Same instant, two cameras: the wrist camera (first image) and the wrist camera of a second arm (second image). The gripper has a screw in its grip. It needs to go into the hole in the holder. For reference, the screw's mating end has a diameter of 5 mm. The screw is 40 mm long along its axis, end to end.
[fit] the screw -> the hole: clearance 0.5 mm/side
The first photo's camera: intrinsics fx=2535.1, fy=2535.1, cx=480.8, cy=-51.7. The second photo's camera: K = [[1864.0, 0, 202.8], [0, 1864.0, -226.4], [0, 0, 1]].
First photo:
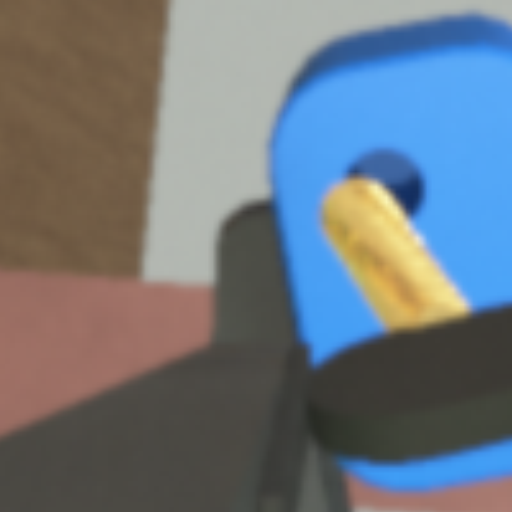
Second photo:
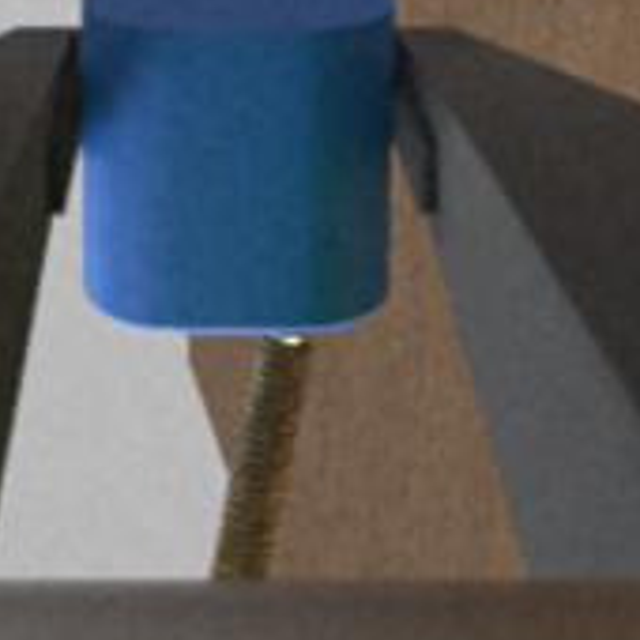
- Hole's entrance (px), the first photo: (383, 189)
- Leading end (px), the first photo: (353, 212)
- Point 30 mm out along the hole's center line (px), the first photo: (374, 276)
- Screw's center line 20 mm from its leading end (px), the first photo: (416, 303)
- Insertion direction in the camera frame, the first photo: [-0.02, -0.08, 1.00]
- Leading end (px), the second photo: (290, 327)
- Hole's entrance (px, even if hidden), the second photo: (269, 204)
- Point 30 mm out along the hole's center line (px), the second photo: (267, 547)
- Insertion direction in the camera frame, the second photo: [0.00, -0.99, -0.17]
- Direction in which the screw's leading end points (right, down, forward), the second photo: [0.20, -0.98, -0.03]
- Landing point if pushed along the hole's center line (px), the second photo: (291, 201)
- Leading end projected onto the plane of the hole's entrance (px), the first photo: (358, 185)

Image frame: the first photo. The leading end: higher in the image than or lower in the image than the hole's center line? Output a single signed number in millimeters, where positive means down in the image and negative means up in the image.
-0.4

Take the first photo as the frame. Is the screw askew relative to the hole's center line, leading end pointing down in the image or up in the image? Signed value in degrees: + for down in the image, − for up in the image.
-5.8

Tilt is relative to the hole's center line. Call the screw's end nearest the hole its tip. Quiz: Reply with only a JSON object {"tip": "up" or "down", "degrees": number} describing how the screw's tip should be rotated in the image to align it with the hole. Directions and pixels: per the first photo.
{"tip": "down", "degrees": 5.8}

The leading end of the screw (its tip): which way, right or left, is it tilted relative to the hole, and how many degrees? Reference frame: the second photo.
Right, 11.1°

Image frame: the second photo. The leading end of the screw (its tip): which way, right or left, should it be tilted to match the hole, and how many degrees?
Left, 11.1°

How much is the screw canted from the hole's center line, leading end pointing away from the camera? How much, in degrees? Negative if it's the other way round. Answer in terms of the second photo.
8.6

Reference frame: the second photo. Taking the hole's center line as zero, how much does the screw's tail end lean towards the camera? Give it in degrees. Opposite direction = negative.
8.6

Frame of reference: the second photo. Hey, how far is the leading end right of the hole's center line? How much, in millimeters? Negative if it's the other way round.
1.7

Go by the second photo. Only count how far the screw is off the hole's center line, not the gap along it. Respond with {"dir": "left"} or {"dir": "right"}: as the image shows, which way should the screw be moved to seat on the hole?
{"dir": "left"}
